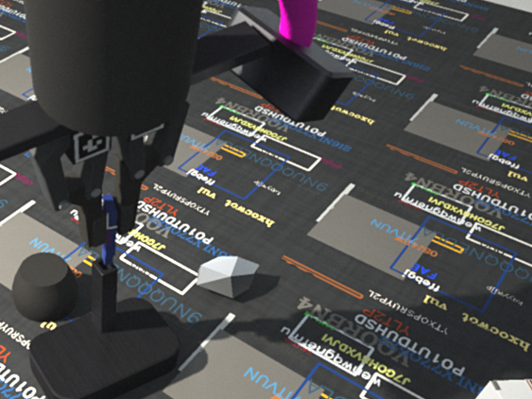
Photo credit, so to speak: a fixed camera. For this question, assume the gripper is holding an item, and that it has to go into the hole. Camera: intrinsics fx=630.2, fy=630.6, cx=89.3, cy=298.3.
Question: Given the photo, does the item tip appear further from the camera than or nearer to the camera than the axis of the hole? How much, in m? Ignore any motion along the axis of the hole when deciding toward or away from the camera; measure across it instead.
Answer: 0.0006 m further

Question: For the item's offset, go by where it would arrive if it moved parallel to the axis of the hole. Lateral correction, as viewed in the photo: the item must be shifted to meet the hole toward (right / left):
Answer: Left

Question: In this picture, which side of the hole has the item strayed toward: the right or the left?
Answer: It has strayed toward the right.

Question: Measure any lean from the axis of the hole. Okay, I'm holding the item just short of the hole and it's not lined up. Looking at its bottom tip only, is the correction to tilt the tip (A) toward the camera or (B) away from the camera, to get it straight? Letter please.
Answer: A

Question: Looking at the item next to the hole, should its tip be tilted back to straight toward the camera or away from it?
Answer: Its tip should be tilted back toward the camera.
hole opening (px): (104, 264)
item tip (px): (107, 260)
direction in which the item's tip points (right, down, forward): [0.00, 0.51, 0.86]
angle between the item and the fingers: 0°
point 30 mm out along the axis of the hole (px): (105, 221)
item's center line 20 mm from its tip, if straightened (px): (108, 231)
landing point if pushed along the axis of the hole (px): (107, 264)
